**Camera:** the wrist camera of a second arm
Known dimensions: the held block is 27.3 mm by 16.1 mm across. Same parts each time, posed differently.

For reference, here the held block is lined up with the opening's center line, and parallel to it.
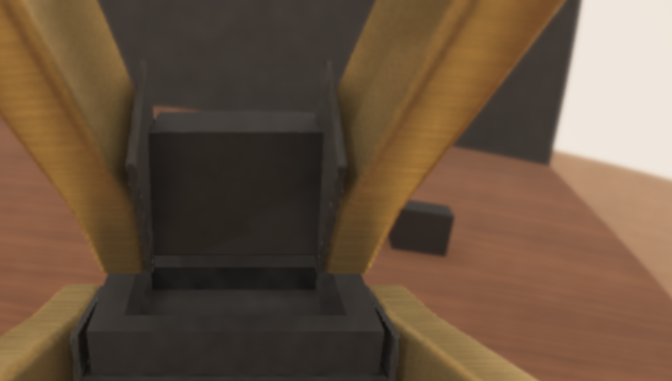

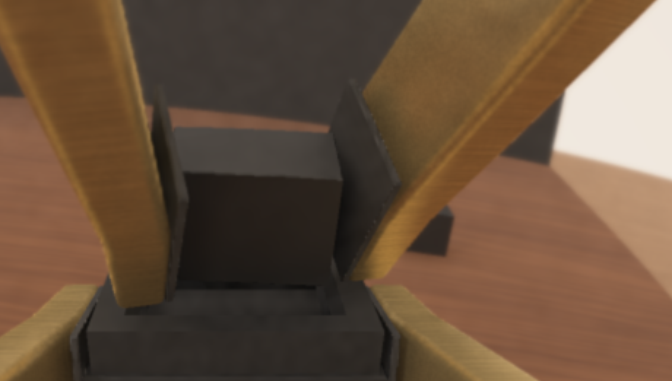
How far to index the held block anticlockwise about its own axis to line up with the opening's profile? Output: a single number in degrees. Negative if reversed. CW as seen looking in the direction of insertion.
2
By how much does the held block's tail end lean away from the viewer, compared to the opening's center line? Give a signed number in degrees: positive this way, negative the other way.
-13
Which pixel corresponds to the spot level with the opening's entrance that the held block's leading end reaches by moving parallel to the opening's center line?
(248, 282)

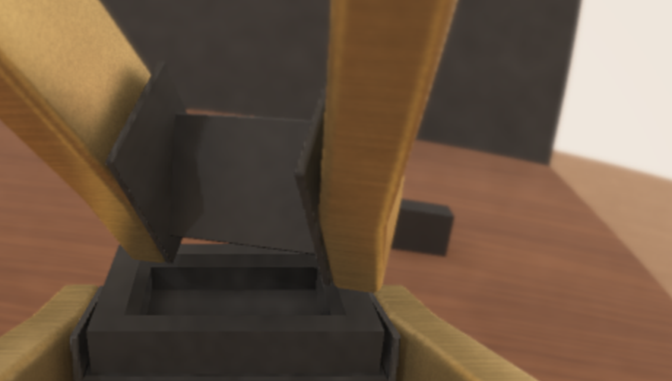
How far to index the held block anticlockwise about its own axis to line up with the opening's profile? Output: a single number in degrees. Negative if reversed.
23
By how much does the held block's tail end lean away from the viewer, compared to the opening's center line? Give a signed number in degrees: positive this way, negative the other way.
13
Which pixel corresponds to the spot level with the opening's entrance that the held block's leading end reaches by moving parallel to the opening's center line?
(258, 283)

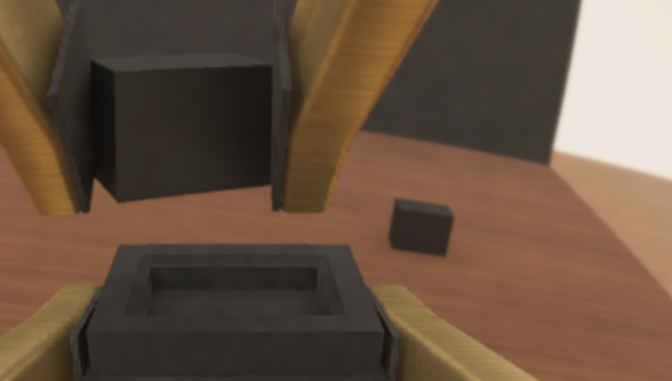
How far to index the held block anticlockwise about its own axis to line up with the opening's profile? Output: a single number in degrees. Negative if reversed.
-25
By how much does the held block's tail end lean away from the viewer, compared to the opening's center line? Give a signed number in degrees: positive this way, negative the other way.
0
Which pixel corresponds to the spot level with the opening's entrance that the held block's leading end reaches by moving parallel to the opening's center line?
(182, 276)

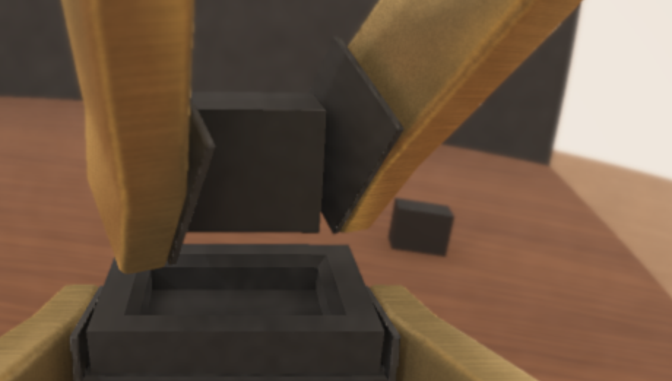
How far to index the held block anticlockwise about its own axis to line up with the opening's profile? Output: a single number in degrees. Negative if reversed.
0
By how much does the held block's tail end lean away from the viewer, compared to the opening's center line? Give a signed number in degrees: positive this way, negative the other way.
0
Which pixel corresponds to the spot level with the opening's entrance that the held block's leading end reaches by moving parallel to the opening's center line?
(237, 275)
